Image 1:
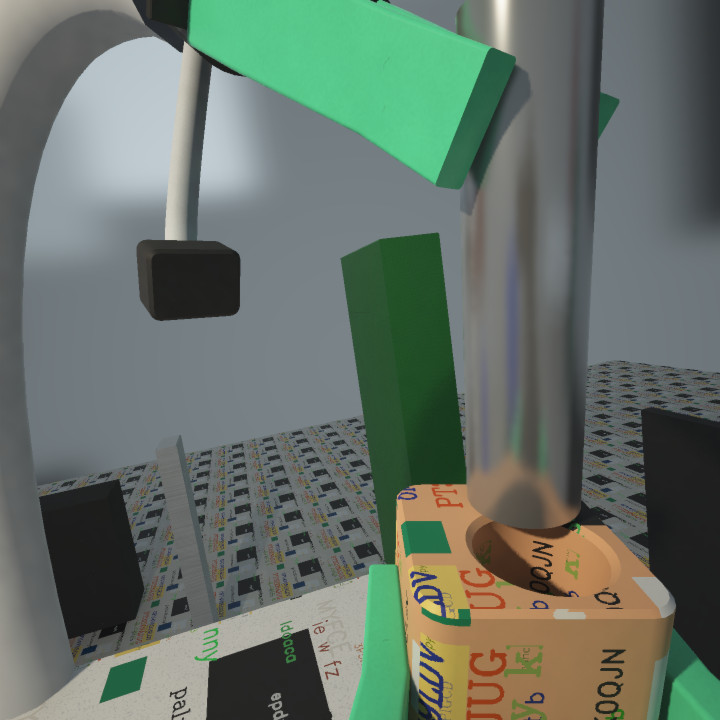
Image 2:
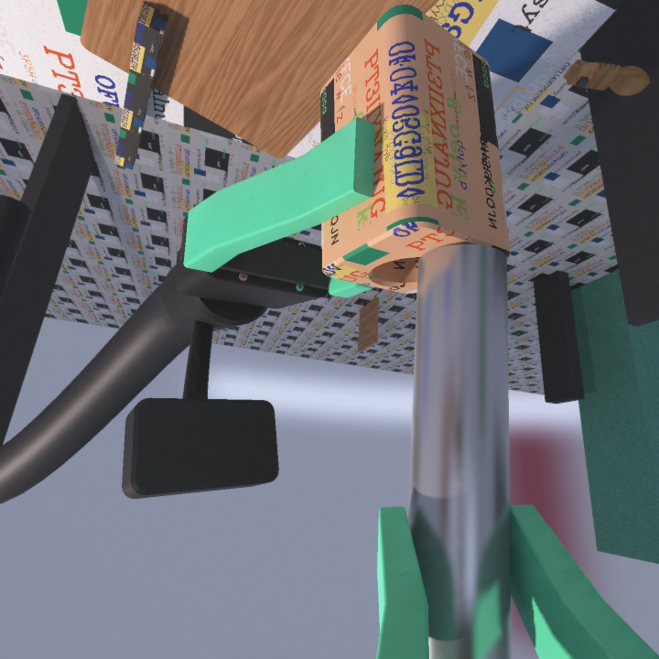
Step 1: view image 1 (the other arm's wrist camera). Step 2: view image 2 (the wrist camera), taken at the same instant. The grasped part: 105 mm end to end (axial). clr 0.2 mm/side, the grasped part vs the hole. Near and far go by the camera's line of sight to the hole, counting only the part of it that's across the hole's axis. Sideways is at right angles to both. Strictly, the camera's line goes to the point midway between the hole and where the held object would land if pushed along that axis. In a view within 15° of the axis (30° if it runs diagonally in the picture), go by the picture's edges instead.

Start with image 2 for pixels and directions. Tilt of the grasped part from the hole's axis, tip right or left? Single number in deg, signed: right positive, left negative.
5

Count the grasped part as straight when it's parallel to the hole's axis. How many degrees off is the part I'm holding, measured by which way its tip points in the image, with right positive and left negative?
5°

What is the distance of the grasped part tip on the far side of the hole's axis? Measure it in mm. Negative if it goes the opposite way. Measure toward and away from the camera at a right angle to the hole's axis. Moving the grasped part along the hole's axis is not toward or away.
-9.9

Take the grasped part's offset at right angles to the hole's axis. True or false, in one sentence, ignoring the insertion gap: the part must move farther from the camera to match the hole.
True, it must move farther from the camera.

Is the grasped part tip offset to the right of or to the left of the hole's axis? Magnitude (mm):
16.0 mm right

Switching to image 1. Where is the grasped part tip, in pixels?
[521, 496]

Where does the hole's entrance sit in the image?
[538, 546]

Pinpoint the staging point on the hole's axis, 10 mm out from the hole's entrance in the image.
[542, 502]

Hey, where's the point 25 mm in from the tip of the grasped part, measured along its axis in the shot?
[522, 401]

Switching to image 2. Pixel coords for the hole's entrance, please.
[411, 273]

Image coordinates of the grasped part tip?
[461, 262]

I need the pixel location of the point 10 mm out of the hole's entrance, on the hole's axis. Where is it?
[413, 301]

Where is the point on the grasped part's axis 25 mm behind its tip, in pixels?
[460, 340]

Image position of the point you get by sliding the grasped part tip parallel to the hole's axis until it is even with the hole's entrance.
[460, 258]

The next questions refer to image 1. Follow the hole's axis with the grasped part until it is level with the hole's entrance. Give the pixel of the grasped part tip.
[521, 501]

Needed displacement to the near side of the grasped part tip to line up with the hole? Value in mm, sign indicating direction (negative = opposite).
18.3
